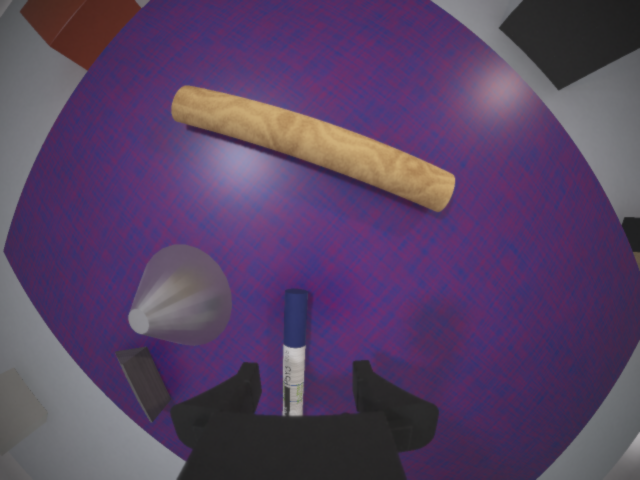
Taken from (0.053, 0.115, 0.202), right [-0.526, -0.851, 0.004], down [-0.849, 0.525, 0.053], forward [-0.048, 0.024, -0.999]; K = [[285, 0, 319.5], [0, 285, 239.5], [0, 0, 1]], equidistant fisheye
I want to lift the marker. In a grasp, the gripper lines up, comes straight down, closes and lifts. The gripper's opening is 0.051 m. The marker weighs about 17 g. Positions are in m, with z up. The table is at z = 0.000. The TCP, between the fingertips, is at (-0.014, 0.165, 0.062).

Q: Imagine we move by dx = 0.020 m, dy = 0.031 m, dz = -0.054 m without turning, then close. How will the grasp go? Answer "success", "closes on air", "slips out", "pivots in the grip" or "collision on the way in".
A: collision on the way in

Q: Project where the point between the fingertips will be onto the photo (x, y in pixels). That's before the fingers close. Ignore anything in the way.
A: (258, 338)

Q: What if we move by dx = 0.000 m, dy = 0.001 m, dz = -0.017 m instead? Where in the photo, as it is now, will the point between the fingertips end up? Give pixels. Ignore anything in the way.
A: (306, 364)

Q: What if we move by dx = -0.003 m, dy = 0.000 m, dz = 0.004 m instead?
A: (309, 386)
